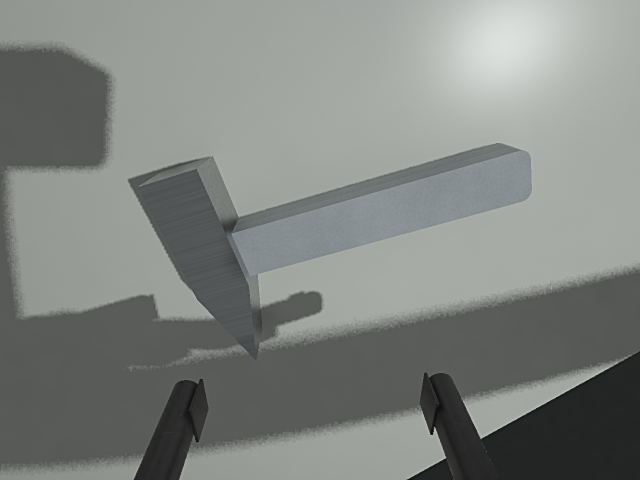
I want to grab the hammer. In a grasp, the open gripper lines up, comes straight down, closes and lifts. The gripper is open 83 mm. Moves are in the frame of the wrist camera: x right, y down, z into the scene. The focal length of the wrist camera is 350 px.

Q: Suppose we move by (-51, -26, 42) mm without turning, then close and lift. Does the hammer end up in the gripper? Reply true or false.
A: false

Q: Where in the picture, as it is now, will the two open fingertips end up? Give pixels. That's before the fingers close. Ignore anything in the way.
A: (131, 305) and (296, 301)

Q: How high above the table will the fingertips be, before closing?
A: 31 mm

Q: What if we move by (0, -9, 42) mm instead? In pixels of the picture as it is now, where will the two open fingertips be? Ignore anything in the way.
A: (233, 339) and (397, 334)

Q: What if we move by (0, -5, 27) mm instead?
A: (225, 357) and (404, 352)

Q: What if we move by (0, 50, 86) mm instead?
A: (250, 414) and (382, 410)

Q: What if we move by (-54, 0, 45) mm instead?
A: (128, 355) and (291, 351)

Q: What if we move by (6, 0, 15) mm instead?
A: (231, 378) and (424, 372)

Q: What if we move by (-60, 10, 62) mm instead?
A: (133, 364) and (282, 360)

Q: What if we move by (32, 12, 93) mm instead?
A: (301, 349) and (428, 346)
